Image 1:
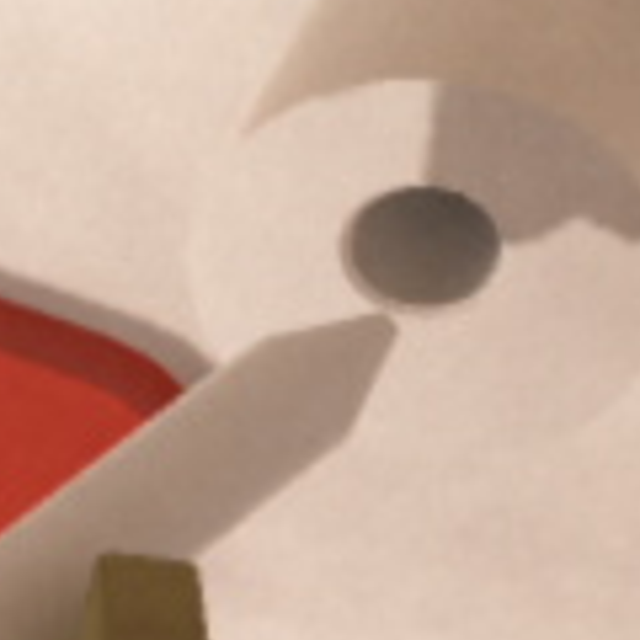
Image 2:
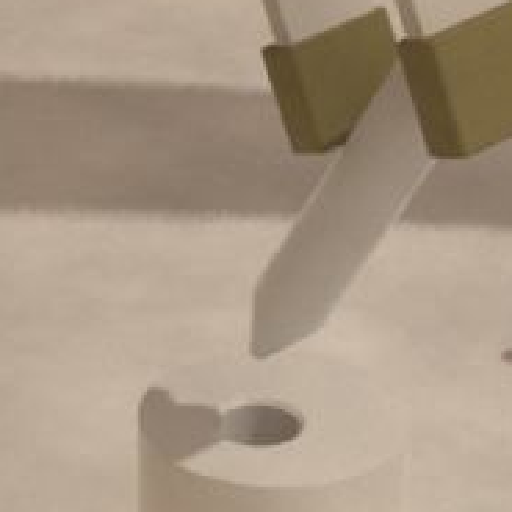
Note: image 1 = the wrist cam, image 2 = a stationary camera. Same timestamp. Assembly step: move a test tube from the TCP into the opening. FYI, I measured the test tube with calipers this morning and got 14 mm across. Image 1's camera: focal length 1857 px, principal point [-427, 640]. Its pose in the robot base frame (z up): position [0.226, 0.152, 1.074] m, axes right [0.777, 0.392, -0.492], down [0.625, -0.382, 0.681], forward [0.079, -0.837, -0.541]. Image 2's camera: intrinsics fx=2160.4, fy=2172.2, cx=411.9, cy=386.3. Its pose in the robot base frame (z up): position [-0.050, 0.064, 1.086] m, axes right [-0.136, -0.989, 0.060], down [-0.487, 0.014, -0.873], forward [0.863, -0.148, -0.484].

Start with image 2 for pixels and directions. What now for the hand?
Tilt the test tube's tail end 24.5° to the left and 14.6° further from the camera, pivoting on its tip. Move the test tube 0.7 mm further from the camera. Then slide it straight in.
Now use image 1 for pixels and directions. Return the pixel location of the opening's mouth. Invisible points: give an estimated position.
[421, 252]
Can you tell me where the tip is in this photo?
[385, 325]
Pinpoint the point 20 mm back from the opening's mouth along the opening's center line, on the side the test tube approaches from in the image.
[373, 363]
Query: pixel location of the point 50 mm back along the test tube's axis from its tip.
[25, 603]
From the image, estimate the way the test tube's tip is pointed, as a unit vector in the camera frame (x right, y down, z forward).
[0.79, -0.58, 0.17]
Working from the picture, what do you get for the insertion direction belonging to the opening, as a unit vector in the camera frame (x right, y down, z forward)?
[0.49, -0.68, 0.54]
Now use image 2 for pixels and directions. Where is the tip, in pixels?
[258, 352]
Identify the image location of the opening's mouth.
[258, 421]
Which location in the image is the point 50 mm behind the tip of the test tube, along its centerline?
[391, 150]
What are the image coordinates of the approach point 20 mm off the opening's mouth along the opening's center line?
[260, 322]
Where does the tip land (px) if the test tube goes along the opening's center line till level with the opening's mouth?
[256, 423]
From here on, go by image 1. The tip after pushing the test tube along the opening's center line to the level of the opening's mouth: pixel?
[419, 246]
